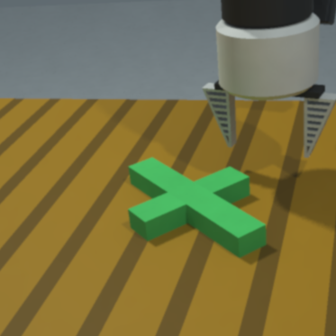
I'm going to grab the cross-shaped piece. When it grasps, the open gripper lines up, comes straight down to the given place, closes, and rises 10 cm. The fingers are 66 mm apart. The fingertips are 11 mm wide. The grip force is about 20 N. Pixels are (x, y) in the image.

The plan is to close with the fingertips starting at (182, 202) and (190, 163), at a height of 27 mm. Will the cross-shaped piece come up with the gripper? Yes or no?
No
